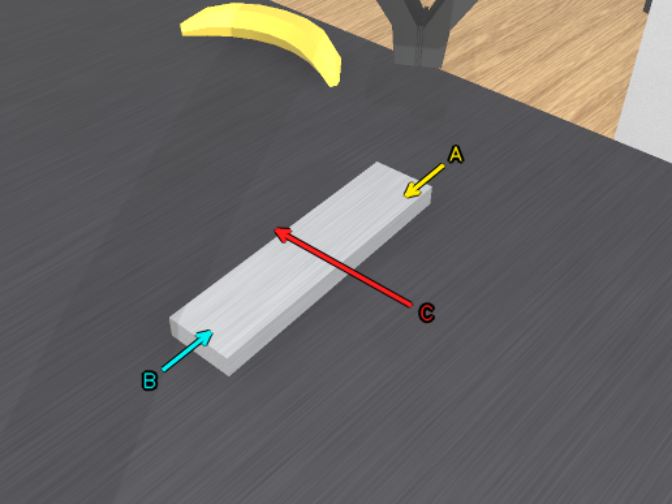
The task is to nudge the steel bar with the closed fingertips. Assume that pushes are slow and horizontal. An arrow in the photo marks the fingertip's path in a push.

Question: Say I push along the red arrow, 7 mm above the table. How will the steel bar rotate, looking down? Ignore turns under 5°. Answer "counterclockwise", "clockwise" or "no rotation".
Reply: counterclockwise
